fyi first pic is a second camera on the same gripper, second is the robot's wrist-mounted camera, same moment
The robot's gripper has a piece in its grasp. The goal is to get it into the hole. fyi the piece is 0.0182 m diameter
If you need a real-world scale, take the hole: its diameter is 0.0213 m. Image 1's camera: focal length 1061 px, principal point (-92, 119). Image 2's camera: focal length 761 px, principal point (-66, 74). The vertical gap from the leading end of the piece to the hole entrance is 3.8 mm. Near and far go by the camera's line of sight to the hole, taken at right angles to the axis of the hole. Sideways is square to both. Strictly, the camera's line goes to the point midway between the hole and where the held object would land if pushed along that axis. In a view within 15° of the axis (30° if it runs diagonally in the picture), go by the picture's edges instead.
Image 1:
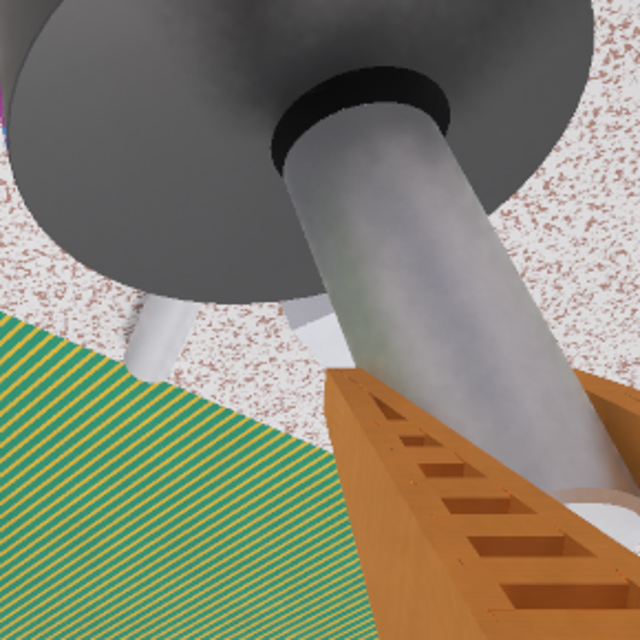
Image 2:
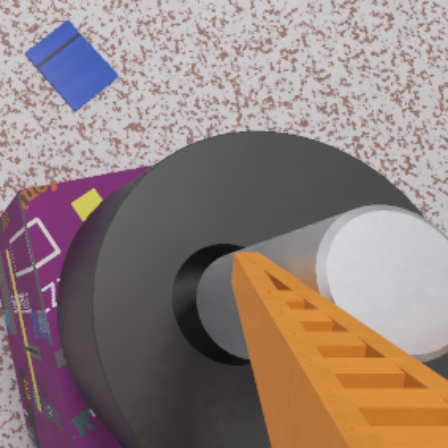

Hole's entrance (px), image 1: (359, 135)
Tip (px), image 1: (358, 153)
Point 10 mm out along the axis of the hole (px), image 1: (387, 191)
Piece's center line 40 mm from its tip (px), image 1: (500, 459)
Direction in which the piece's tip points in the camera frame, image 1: [-0.02, -0.68, 0.73]
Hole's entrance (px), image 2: (230, 303)
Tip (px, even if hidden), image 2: (246, 305)
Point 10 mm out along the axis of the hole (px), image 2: (252, 302)
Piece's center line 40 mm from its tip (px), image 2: (361, 286)
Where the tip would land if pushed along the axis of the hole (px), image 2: (238, 305)
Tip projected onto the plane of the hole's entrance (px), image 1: (348, 132)

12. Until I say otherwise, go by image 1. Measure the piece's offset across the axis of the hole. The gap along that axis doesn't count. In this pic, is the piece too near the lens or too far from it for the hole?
Too near

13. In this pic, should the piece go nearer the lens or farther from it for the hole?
Farther

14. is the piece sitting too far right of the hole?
no

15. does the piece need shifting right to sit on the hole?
yes

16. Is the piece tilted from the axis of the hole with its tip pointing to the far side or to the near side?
Near side

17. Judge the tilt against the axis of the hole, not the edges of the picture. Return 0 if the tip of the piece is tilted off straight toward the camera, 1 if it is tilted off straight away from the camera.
0
